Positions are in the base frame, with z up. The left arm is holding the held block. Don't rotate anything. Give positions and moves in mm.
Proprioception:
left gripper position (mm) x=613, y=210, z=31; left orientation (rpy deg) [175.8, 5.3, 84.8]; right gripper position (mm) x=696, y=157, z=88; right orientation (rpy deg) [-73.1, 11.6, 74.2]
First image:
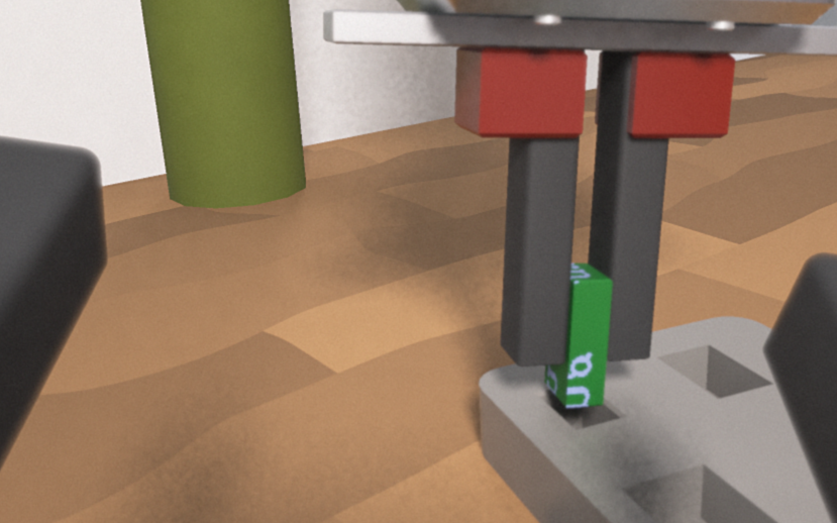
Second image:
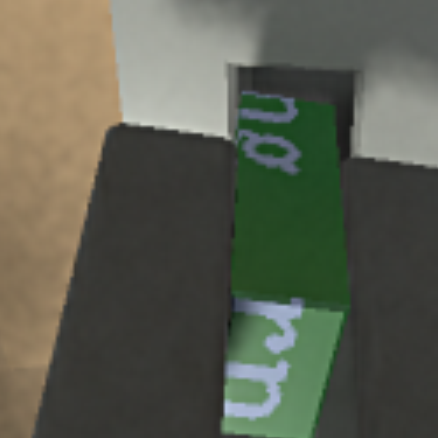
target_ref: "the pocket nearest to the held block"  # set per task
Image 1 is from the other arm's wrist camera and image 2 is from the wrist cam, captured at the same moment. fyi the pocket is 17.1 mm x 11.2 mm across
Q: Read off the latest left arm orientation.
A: [175.8, 5.3, 84.8]
